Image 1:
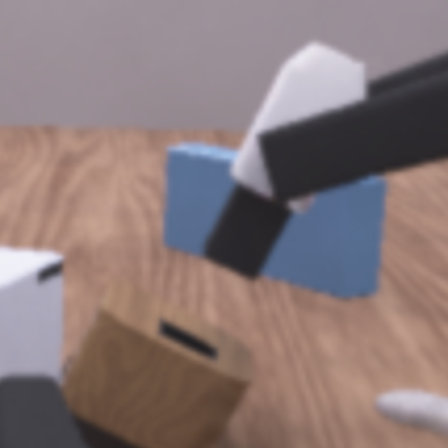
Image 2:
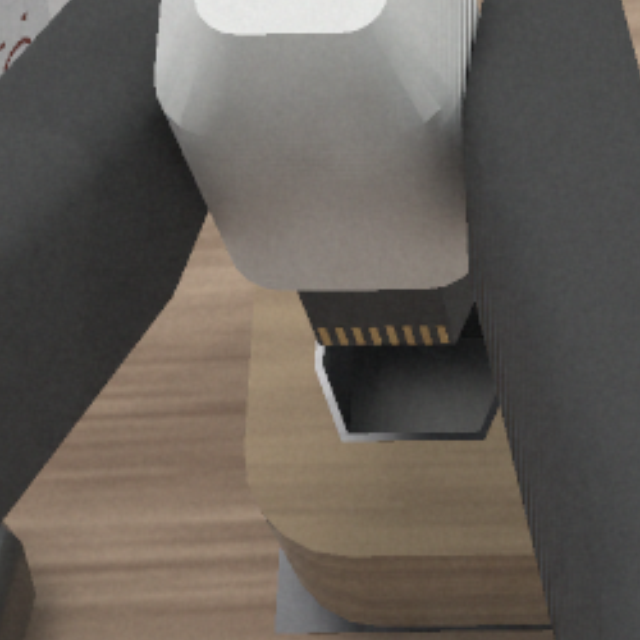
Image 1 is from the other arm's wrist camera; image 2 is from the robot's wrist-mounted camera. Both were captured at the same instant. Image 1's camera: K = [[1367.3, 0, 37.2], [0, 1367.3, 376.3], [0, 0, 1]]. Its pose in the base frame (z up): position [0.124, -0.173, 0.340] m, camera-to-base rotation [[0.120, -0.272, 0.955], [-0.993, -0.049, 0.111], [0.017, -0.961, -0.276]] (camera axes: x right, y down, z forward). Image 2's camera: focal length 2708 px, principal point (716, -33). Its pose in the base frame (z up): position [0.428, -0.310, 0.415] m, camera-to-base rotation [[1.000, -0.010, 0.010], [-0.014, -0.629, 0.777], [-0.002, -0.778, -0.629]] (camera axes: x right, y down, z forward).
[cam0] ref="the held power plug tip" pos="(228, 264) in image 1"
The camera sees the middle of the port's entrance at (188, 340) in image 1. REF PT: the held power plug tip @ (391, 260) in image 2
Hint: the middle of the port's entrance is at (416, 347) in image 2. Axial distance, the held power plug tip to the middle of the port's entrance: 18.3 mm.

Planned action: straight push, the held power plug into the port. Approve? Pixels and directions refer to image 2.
Yes. It's lined up and straight, so slide it straight in.
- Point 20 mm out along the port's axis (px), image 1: (232, 258)
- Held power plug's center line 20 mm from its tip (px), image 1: (274, 178)
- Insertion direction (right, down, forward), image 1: [-0.43, 0.85, 0.30]
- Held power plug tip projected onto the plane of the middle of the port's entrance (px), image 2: (416, 346)
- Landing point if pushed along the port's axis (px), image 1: (187, 340)
